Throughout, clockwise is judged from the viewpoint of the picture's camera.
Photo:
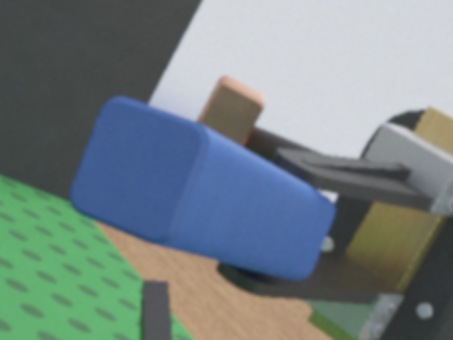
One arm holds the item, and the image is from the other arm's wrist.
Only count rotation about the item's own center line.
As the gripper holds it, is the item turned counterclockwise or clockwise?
counterclockwise
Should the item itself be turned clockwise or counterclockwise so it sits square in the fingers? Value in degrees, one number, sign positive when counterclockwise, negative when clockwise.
-10
